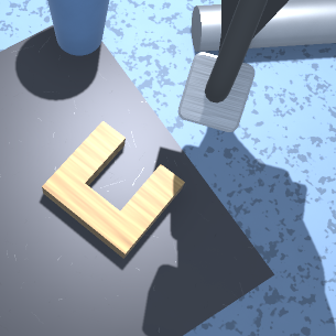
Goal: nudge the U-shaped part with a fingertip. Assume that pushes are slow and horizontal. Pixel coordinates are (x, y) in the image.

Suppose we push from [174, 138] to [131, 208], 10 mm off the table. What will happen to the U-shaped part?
It slides, and turns clockwise by about 30° (seen from above).
